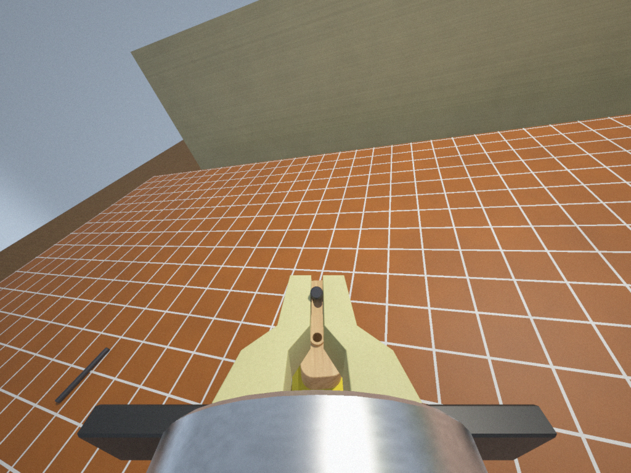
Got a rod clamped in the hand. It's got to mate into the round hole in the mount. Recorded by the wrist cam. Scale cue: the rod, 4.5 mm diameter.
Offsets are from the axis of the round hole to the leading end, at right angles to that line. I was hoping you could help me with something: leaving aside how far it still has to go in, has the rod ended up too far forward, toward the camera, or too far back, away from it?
forward
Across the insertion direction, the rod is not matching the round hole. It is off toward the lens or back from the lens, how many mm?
Toward the lens, 1 mm.
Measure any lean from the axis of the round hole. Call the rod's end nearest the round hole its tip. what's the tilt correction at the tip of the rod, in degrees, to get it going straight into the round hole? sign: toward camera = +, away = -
+28.5°
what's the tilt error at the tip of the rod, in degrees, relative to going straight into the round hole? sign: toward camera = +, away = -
-28.5°
